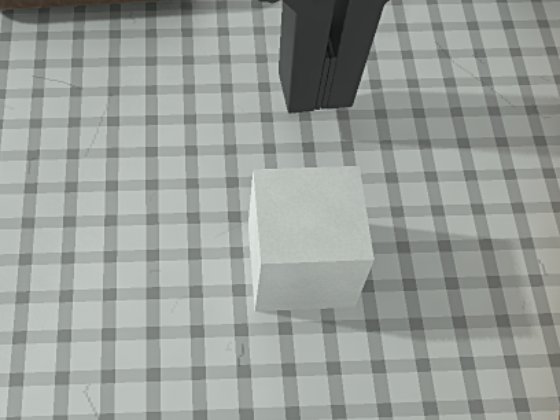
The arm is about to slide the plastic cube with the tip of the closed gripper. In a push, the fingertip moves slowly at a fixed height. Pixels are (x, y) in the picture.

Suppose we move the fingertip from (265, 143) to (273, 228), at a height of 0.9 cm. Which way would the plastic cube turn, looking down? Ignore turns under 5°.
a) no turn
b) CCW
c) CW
b
